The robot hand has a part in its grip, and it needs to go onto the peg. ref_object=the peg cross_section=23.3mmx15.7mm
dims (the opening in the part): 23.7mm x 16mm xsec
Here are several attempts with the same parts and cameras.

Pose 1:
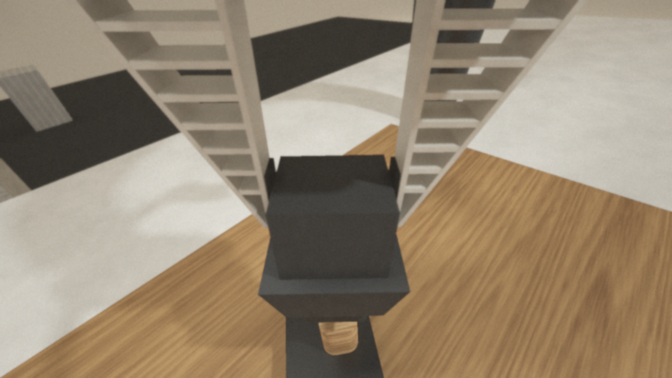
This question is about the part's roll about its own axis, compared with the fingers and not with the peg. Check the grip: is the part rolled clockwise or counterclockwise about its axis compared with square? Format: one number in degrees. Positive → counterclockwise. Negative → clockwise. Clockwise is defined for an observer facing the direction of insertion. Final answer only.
0.0

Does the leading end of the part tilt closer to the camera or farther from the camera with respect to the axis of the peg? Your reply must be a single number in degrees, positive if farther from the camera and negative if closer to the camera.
0.0

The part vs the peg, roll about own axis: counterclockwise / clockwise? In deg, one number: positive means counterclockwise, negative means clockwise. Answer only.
-7.4

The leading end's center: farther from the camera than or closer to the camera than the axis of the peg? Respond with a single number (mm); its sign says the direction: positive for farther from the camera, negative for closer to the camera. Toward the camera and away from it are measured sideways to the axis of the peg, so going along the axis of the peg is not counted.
-2.3

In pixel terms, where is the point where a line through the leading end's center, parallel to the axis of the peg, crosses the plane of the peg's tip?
(337, 324)

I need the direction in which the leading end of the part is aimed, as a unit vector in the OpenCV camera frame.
[0.01, 0.78, 0.62]

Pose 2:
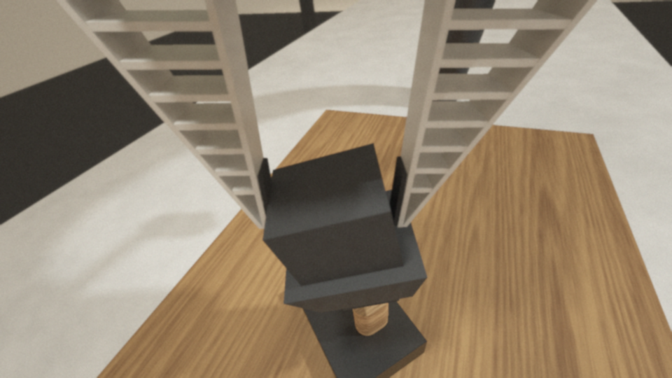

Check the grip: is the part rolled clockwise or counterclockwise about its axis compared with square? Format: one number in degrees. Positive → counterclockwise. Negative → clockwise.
2.4

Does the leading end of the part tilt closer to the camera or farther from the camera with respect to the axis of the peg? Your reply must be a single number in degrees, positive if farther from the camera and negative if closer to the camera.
4.3

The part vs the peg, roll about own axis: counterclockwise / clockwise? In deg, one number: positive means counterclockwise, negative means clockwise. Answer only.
-26.3

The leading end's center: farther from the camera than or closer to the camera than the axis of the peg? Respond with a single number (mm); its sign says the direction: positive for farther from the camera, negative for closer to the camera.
-2.0

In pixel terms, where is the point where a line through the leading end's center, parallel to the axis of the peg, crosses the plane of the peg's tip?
(369, 303)

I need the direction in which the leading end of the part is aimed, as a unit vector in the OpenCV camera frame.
[0.28, 0.66, 0.69]

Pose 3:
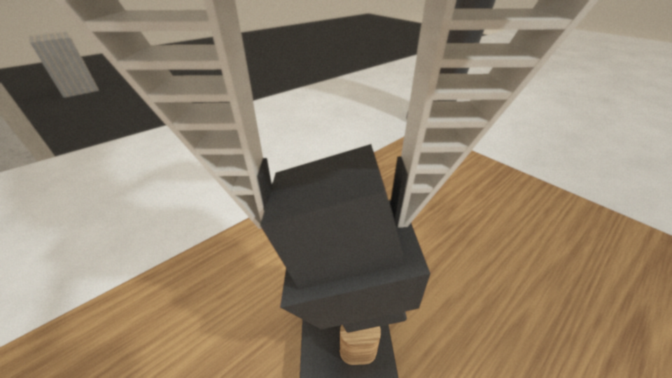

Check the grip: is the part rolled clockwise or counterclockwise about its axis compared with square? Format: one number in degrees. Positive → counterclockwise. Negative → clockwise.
0.8

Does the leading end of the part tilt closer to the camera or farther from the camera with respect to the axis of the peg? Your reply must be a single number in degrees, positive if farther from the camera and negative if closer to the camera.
-1.6

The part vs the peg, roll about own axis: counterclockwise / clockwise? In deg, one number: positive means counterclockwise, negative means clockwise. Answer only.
-0.1

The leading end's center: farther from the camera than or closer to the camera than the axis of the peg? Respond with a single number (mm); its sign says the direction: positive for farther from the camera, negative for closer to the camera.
2.1

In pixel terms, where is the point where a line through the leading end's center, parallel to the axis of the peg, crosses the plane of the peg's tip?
(369, 328)

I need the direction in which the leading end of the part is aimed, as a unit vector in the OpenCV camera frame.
[0.30, 0.79, 0.53]

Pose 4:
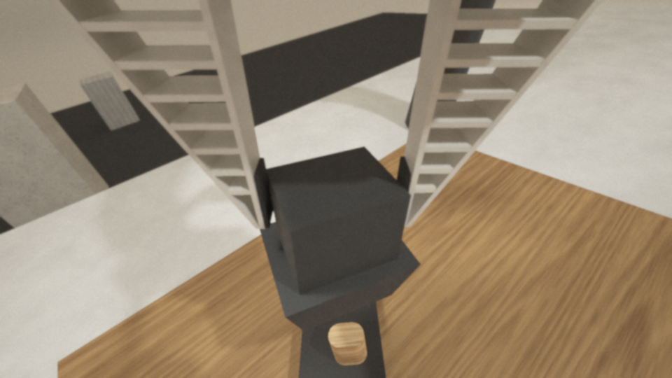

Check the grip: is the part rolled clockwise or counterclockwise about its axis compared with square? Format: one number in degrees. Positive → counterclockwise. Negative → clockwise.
21.9

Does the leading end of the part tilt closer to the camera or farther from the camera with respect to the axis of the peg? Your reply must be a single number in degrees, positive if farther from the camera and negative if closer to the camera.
2.4

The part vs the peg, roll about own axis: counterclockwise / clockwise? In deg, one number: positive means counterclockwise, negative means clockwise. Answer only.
21.9

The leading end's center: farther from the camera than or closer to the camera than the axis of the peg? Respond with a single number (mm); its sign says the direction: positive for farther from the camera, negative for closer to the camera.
-1.9

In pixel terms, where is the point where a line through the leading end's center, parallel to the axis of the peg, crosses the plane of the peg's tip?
(344, 338)

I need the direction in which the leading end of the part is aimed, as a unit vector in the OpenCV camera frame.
[0.00, 0.77, 0.64]

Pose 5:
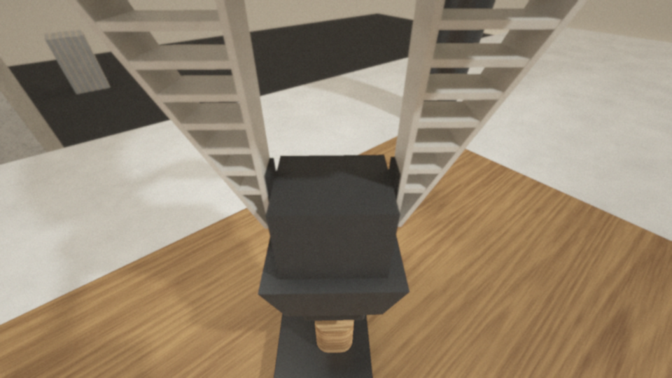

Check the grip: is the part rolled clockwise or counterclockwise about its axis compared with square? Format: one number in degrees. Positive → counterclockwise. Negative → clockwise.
0.0

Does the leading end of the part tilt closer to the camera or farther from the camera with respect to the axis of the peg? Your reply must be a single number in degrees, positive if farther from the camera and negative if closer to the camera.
0.0

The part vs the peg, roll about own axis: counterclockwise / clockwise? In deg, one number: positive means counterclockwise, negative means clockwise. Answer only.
0.0

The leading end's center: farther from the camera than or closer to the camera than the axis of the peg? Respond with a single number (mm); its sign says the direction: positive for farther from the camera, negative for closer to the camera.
0.0

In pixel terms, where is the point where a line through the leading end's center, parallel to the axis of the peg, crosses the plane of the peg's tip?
(334, 318)

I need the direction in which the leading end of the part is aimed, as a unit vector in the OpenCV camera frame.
[0.00, 0.77, 0.64]

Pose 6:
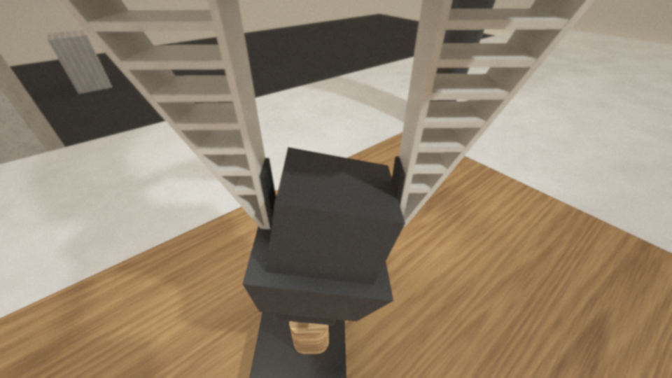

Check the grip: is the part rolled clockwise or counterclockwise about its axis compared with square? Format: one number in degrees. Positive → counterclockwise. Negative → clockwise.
0.2

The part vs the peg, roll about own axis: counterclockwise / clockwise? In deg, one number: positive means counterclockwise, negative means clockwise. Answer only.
0.5

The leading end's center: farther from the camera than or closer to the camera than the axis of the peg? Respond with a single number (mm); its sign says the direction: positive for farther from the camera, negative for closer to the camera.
-2.8

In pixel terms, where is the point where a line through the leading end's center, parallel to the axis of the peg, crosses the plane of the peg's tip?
(308, 325)

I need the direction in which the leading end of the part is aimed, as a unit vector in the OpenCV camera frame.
[-0.22, 0.77, 0.59]

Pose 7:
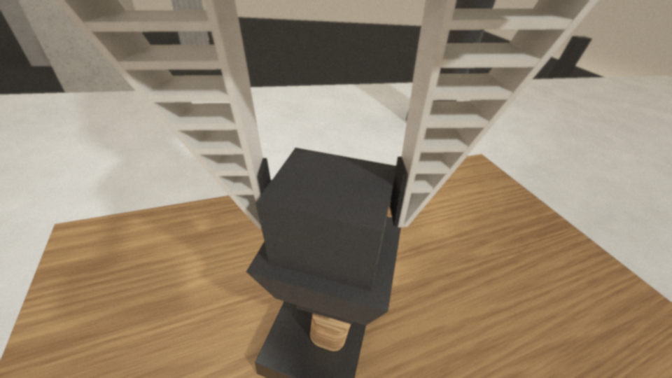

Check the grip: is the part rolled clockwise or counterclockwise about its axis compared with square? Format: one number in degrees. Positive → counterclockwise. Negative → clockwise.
-16.9

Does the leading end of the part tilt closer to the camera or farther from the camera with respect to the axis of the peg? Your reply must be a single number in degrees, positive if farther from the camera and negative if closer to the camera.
1.4

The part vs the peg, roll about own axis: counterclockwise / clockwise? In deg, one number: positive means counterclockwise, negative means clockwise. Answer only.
0.8

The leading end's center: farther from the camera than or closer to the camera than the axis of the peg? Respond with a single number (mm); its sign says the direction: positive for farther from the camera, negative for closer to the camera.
1.1

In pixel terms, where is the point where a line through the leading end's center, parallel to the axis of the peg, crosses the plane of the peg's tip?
(327, 312)

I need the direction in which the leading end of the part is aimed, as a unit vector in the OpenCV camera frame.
[-0.02, 0.75, 0.66]

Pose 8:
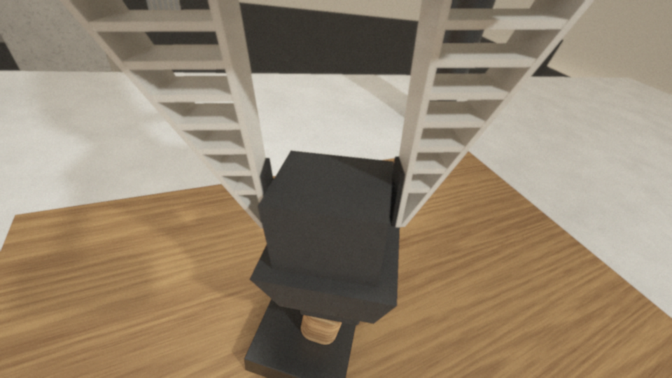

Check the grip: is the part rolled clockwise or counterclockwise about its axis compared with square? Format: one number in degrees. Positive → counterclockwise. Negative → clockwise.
-12.0

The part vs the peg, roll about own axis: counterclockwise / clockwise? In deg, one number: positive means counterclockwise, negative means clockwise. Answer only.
2.7

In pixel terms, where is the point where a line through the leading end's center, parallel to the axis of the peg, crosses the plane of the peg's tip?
(329, 310)

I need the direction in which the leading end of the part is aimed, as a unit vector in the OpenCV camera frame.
[0.00, 0.77, 0.64]
